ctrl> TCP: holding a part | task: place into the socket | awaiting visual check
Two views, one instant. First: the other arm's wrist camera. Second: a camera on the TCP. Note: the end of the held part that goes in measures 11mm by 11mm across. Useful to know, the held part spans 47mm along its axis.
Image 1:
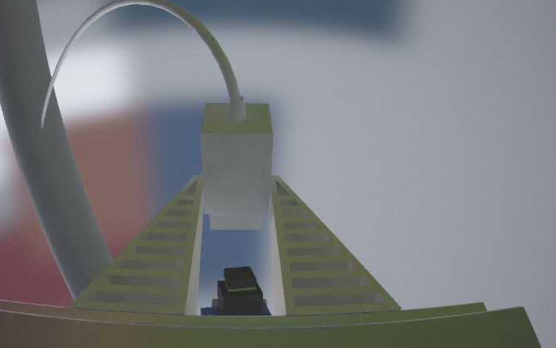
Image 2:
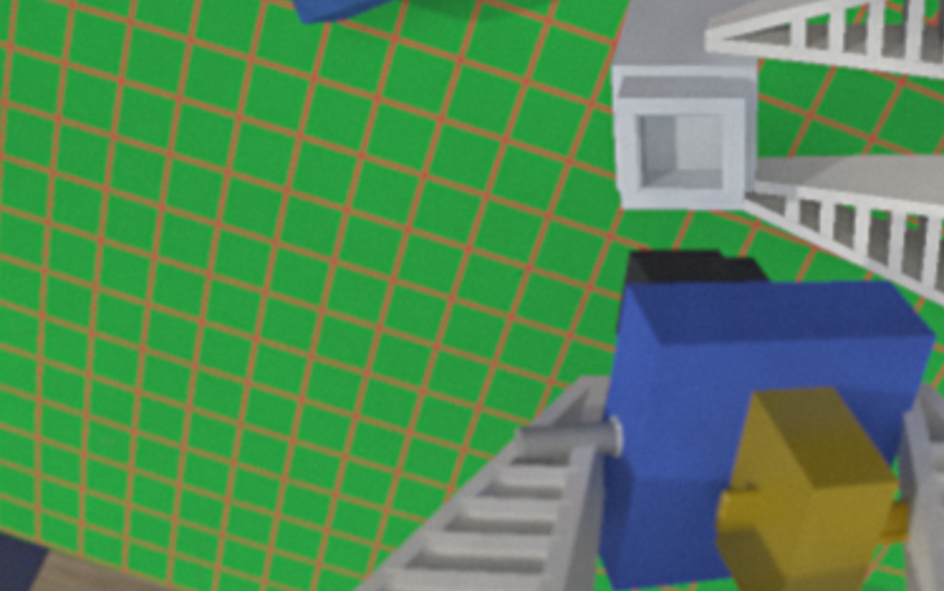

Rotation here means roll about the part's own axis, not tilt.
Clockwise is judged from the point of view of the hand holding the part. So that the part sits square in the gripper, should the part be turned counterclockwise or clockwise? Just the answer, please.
counterclockwise

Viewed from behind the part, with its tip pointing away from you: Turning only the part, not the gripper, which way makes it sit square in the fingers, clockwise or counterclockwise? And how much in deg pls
12 degrees counterclockwise
